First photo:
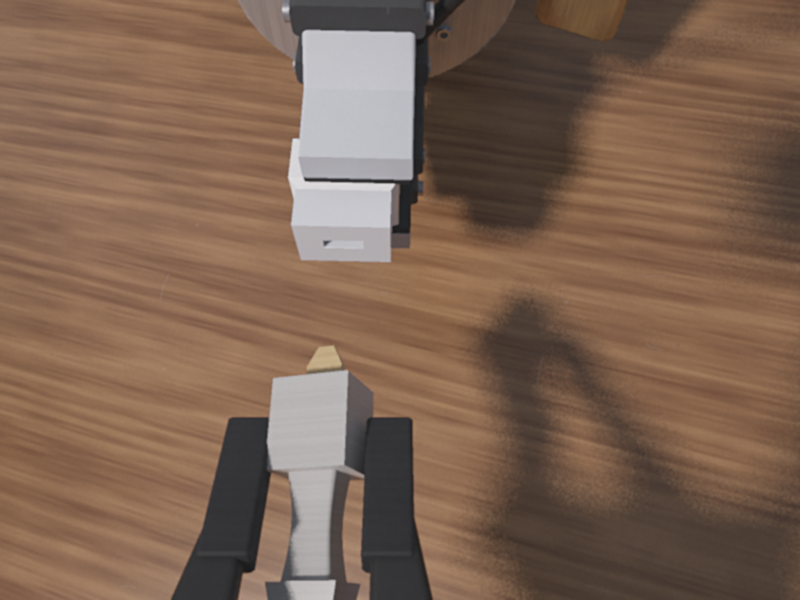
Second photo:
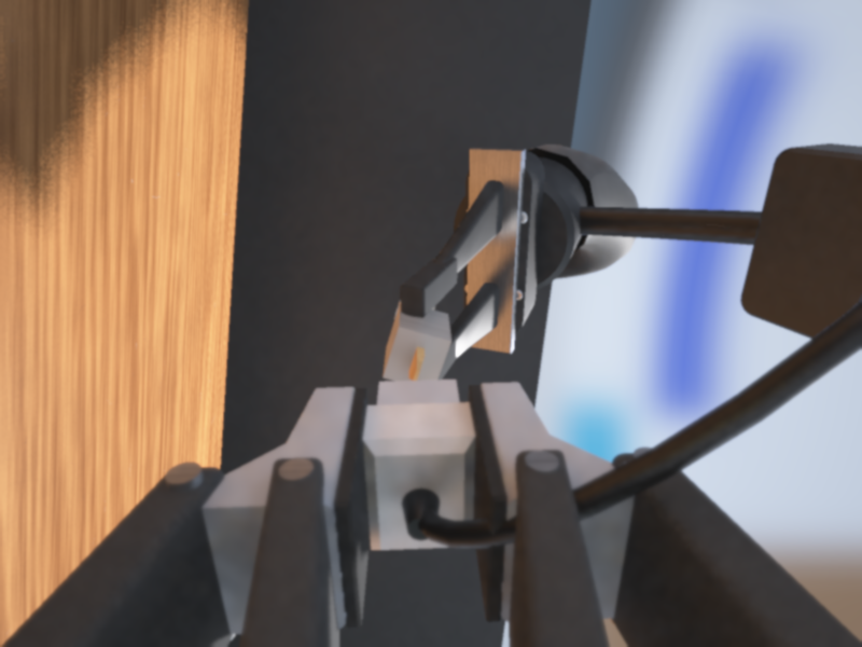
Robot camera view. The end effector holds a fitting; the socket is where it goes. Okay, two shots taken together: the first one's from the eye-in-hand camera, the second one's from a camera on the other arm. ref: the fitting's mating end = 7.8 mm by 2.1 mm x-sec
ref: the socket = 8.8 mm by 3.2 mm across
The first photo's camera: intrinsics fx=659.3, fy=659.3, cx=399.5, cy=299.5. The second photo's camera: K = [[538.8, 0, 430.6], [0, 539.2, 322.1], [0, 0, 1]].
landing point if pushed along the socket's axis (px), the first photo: (335, 244)
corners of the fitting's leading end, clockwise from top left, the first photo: (318, 347), (333, 345), (335, 347), (320, 348)
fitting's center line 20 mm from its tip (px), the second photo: (416, 340)
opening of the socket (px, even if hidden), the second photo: (418, 424)
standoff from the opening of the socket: 25.0 mm
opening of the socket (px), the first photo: (343, 244)
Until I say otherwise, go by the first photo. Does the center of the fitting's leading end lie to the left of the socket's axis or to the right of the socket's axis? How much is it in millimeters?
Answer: 1.8 mm left
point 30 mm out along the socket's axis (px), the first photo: (334, 369)
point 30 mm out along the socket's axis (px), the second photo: (417, 360)
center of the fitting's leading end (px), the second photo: (416, 375)
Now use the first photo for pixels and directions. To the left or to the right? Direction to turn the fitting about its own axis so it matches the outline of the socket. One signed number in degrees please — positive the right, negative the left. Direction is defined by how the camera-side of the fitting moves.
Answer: 18
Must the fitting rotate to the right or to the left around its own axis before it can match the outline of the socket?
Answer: right
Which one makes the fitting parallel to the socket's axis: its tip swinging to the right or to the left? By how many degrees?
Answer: 1 degree right
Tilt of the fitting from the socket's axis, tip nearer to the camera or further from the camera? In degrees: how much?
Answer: 1 degree further
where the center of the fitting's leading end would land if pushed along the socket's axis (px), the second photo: (418, 431)
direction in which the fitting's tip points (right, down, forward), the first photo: [0.00, -0.90, 0.43]
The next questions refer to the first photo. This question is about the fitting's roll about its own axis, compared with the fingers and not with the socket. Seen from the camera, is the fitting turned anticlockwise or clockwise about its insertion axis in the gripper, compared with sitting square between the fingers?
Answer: Anticlockwise
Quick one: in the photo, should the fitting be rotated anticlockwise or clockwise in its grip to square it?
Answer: It should be rotated clockwise in its grip.
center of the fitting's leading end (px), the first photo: (327, 347)
